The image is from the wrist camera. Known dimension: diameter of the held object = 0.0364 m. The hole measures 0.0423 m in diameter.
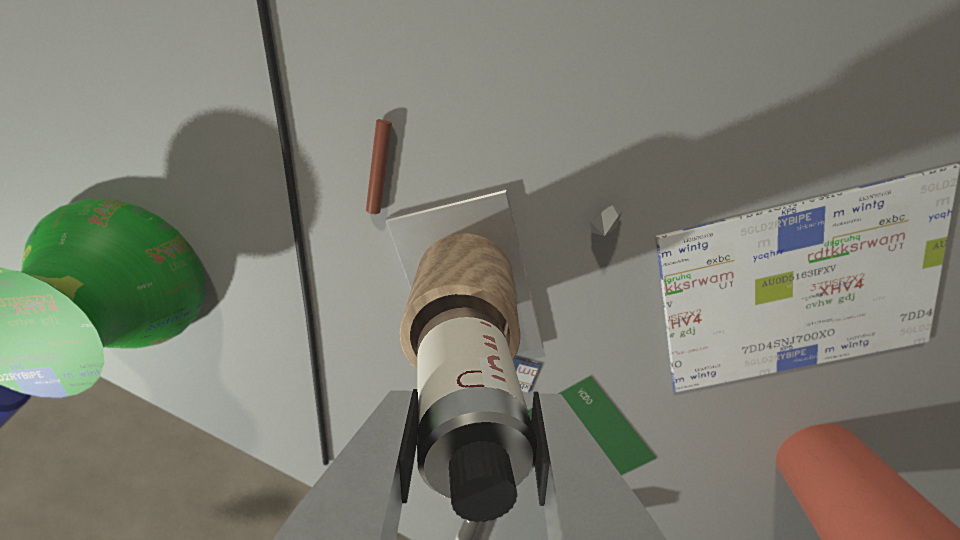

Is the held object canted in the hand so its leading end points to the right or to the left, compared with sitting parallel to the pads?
Left
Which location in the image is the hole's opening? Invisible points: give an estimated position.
[460, 338]
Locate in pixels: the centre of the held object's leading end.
[461, 343]
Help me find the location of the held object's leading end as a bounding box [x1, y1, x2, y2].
[422, 309, 499, 374]
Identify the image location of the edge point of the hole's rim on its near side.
[463, 294]
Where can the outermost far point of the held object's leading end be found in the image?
[459, 374]
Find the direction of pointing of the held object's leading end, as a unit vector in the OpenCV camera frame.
[-0.12, -0.43, 0.90]
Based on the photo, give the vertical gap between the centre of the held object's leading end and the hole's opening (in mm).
2 mm
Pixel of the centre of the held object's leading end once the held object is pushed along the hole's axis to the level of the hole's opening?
[461, 340]
